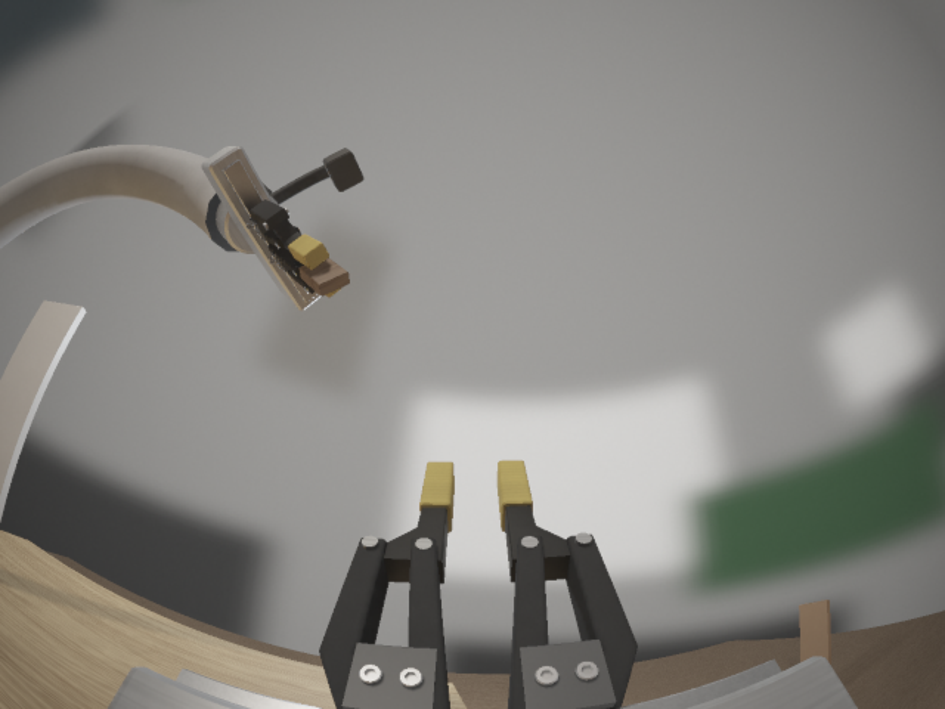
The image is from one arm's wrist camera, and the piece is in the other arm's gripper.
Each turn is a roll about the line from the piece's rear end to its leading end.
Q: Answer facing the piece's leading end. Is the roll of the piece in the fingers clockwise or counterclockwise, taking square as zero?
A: Clockwise

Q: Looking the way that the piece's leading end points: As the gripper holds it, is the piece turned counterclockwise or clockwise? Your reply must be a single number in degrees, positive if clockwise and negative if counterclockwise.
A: -17

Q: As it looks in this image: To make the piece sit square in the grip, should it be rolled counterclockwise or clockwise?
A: Counterclockwise

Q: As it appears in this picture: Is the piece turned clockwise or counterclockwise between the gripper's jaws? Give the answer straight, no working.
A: Clockwise
